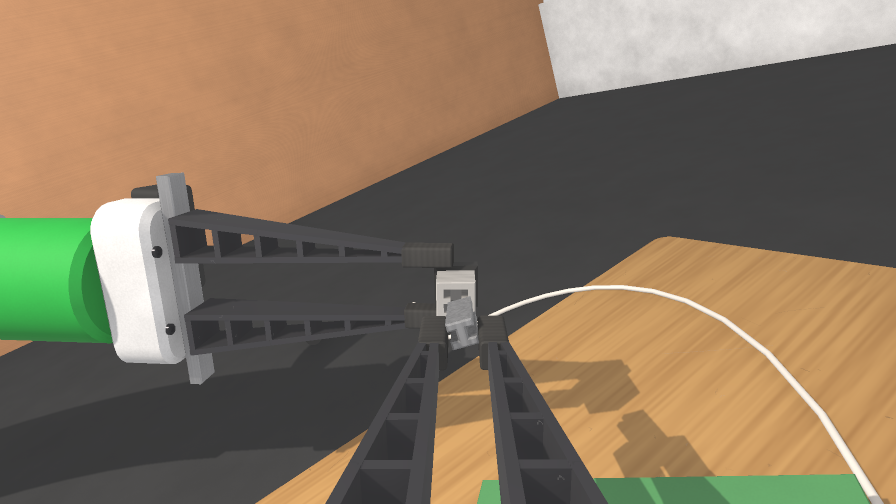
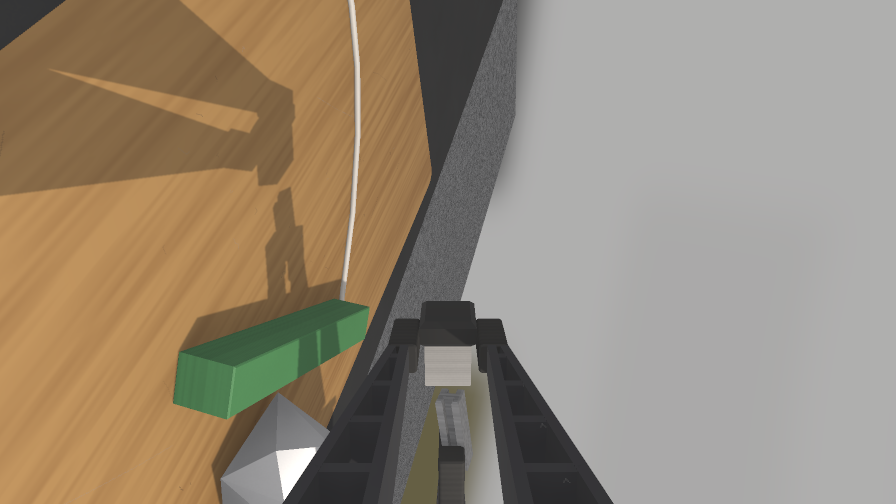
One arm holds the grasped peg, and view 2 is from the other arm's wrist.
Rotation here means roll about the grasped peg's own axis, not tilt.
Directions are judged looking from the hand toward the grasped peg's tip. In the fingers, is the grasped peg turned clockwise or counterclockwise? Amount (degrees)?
16° counterclockwise
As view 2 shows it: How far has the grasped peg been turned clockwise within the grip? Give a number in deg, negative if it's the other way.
16
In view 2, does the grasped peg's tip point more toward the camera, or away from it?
toward
